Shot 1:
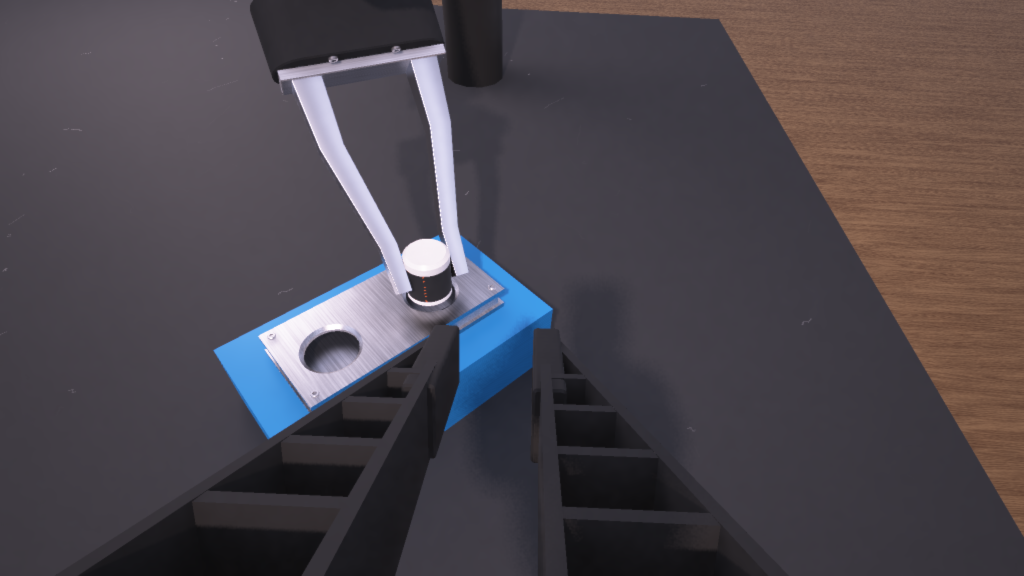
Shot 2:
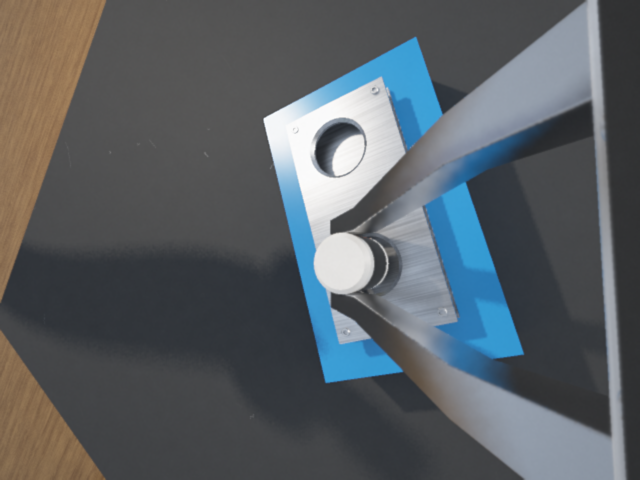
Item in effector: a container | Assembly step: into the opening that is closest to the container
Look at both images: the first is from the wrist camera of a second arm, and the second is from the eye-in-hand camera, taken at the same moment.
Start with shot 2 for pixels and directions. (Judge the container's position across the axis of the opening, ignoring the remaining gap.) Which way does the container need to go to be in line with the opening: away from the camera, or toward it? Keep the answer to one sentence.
It needs to go toward the camera.
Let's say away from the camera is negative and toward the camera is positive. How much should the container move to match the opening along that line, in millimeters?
+2.2 mm
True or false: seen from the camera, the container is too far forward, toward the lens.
False
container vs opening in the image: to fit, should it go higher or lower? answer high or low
low
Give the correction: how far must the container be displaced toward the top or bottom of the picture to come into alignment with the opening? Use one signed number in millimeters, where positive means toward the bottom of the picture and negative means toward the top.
+0.9 mm
